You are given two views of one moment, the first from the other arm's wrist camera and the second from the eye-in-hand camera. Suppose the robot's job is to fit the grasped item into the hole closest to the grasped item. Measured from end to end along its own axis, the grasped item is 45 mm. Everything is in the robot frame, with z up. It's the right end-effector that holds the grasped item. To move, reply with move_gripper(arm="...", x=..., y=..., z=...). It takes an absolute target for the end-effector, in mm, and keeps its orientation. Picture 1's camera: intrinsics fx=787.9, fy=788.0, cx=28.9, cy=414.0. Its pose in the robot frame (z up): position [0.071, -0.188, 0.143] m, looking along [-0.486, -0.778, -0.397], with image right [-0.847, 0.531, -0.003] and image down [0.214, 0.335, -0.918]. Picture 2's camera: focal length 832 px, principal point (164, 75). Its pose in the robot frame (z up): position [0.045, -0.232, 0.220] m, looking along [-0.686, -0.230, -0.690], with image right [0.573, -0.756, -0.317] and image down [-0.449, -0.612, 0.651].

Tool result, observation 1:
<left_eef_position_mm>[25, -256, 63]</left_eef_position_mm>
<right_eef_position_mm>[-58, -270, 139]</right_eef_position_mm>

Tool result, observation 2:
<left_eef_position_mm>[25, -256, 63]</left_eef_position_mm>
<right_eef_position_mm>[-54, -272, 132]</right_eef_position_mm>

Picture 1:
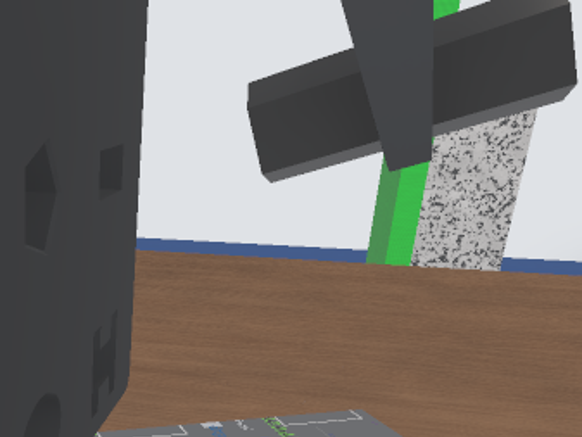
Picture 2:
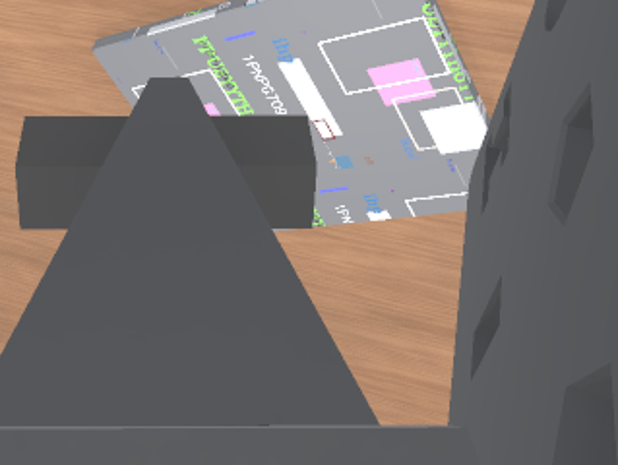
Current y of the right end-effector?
-272 mm
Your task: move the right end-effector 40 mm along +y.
move_gripper(arm="right", x=-54, y=-232, z=132)
